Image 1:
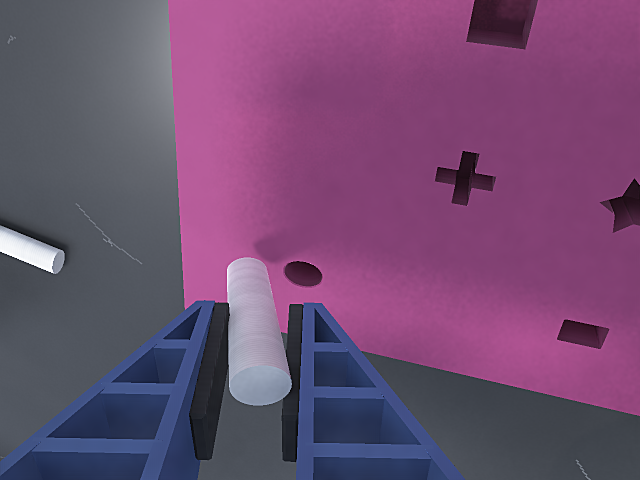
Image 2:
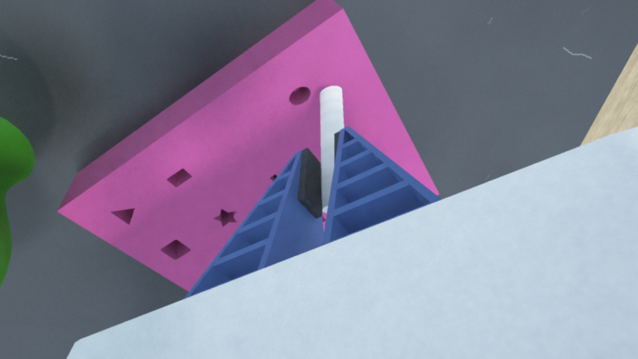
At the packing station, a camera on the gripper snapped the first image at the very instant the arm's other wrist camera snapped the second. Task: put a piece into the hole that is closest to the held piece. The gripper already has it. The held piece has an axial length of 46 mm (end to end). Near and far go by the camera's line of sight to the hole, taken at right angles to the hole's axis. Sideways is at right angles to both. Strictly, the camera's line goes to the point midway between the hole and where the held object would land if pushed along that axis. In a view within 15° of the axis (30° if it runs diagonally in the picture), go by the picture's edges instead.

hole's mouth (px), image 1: [302, 274]
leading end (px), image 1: [247, 271]
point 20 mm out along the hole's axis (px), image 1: [274, 330]
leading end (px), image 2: [330, 92]
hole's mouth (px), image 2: [299, 96]
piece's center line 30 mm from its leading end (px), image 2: [333, 163]
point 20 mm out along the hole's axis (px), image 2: [310, 120]
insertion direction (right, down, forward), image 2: [-0.22, -0.58, 0.78]
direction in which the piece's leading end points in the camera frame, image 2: [-0.01, -0.88, 0.48]
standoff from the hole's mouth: 6.6 mm
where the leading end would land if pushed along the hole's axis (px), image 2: [326, 85]
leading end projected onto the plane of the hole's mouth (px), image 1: [257, 255]

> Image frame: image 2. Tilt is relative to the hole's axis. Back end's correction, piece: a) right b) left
a

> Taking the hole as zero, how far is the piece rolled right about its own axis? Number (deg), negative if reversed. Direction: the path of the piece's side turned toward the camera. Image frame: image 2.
-3

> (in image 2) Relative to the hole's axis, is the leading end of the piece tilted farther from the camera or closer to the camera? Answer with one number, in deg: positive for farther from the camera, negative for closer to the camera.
-18

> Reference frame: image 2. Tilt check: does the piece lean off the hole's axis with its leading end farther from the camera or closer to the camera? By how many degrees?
closer, 18°

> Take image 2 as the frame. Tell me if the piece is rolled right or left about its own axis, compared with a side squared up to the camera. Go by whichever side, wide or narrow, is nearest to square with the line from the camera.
left
